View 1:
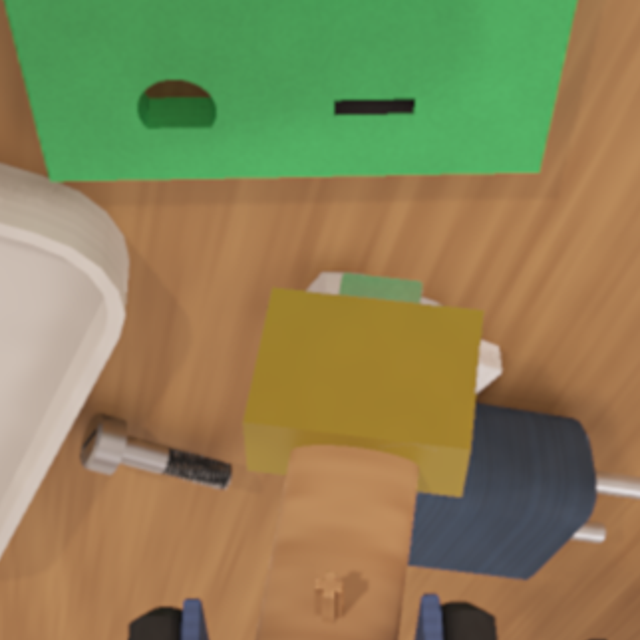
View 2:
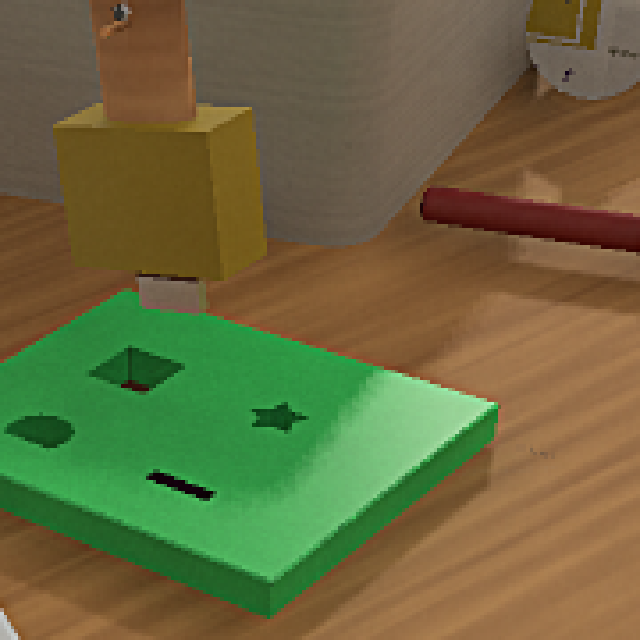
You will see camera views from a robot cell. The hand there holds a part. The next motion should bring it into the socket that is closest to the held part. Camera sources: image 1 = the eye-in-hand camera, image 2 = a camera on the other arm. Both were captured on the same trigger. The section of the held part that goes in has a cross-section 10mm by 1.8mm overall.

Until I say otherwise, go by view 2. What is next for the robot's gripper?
Swing the part's tail end 8° right and 6° toward the camera, pivoting on its leading end. Shift the part 1.4 mm right and 1.5 mm away from the camera. Then guide it straight in.
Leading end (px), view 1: (382, 281)
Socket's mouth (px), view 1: (374, 107)
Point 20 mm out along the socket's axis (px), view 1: (381, 216)
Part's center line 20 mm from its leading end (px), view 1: (361, 412)
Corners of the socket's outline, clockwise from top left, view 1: (333, 100), (415, 98), (414, 114), (333, 115)
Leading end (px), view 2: (174, 309)
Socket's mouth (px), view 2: (180, 485)
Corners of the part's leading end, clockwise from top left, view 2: (142, 308), (150, 303), (206, 310), (199, 314)
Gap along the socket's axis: 29.0 mm
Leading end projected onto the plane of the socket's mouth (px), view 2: (171, 490)
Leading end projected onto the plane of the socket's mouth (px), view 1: (371, 118)
